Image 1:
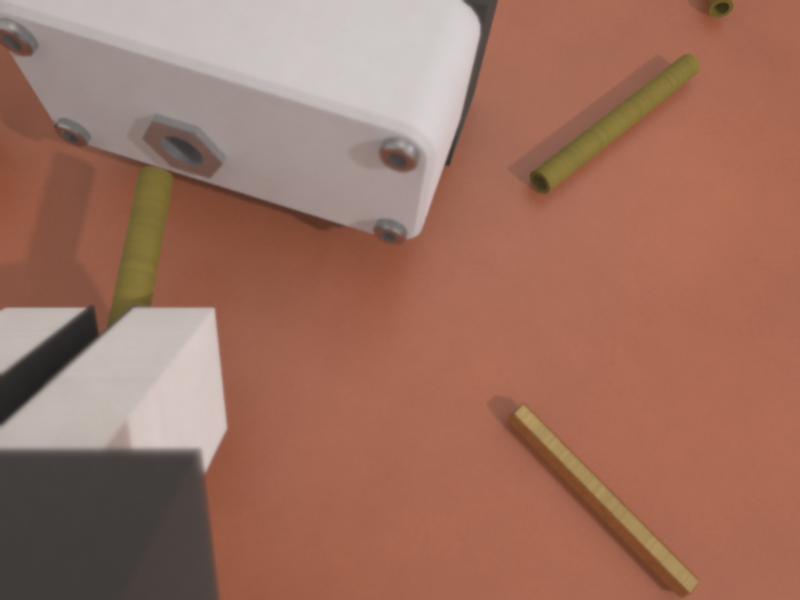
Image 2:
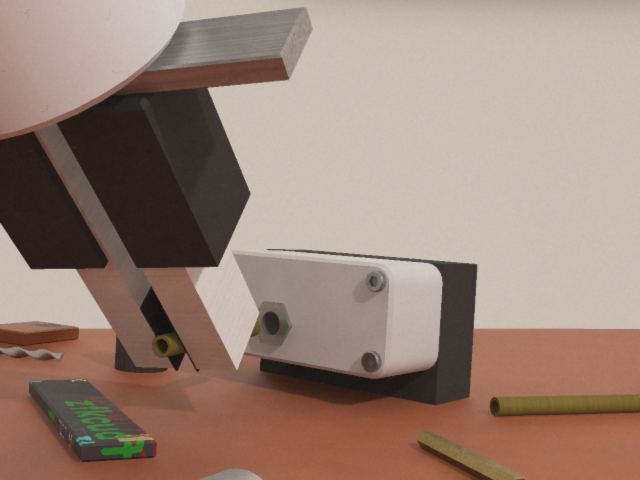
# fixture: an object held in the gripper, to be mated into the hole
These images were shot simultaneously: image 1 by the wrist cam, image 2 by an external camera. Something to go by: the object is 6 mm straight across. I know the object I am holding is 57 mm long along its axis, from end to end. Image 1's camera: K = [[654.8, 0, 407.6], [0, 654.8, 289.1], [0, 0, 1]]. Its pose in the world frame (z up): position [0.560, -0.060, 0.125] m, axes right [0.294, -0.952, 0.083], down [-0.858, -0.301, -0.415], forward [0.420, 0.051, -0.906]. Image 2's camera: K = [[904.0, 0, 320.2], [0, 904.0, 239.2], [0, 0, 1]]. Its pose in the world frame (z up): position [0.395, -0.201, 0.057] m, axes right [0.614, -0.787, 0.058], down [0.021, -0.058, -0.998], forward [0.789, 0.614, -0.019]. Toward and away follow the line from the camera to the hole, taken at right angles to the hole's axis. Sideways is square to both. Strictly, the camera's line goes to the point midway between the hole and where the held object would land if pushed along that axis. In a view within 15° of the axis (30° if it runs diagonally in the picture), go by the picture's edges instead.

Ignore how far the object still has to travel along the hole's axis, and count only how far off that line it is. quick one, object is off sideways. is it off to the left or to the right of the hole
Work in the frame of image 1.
to the left

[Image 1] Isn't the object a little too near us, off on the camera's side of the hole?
No

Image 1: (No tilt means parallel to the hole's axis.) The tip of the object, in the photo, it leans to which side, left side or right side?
left

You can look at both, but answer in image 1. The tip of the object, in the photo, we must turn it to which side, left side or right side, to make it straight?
right

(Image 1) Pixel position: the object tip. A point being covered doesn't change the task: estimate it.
(155, 176)

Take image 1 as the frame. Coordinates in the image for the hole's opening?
(182, 151)

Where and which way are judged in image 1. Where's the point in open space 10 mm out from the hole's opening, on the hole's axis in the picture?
(157, 194)

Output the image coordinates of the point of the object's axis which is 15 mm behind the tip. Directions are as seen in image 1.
(142, 249)

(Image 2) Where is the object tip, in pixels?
(252, 327)

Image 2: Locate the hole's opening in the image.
(270, 323)

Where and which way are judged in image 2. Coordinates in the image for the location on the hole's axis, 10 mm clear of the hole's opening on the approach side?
(249, 325)

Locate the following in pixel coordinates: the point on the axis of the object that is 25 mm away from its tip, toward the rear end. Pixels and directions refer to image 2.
(216, 334)

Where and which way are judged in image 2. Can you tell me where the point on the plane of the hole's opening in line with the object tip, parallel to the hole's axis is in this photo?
(264, 326)

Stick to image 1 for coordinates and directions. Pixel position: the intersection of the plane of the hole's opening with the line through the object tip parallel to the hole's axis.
(170, 151)
